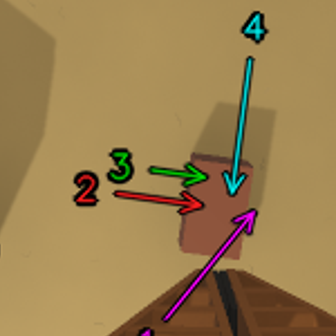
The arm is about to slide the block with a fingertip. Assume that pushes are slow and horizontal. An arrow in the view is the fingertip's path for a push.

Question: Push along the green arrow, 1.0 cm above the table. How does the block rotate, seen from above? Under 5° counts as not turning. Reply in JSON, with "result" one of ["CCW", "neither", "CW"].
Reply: {"result": "CW"}
